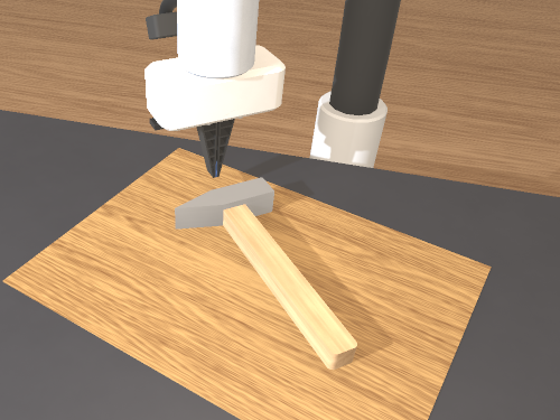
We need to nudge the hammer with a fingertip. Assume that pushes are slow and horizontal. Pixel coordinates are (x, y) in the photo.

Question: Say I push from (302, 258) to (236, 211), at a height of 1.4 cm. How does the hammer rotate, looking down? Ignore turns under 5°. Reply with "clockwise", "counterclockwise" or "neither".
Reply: clockwise
